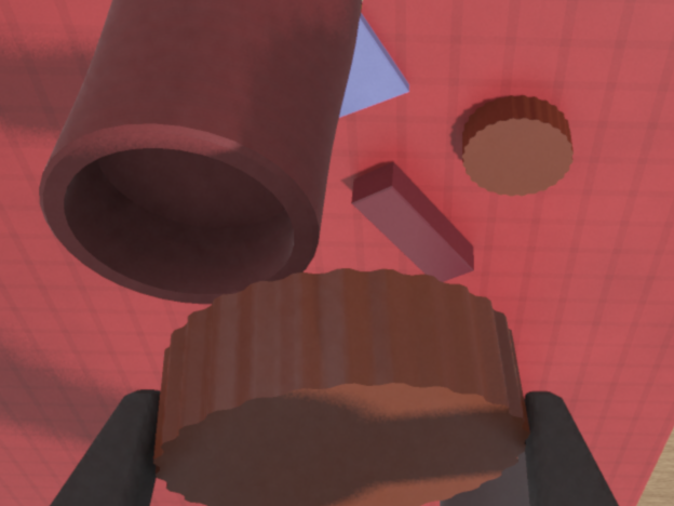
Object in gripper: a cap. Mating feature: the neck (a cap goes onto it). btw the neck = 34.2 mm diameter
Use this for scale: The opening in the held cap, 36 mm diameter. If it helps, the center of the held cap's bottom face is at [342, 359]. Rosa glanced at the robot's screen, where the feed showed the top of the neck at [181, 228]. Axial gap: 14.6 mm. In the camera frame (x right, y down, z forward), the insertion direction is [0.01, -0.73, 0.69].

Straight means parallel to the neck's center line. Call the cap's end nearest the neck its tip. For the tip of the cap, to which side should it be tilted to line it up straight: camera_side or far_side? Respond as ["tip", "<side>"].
["tip", "far_side"]
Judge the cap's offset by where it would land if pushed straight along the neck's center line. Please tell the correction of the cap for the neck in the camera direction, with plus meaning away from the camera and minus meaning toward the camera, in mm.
-1 mm
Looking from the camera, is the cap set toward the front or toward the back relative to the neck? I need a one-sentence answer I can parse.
It is set toward the back.
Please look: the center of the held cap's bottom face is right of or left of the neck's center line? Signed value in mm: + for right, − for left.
22
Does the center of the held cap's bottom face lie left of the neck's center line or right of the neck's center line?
Right
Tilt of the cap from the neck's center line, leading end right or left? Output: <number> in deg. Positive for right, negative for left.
-8.1
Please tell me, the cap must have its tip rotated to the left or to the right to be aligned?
To the right.
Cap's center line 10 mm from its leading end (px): [346, 442]
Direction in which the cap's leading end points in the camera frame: [-0.11, -0.79, 0.61]
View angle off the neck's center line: 52.3 deg
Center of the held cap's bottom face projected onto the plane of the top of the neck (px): [352, 260]
